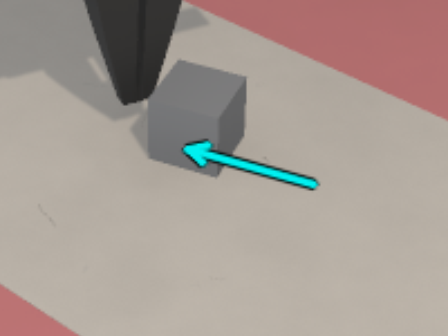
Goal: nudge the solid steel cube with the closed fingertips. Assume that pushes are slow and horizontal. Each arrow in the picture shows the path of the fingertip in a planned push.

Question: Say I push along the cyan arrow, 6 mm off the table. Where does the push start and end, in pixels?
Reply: From [313, 184] to [188, 149]

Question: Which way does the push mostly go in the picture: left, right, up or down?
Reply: left

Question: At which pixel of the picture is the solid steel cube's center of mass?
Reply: [197, 117]

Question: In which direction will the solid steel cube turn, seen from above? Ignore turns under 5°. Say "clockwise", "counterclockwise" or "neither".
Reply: clockwise
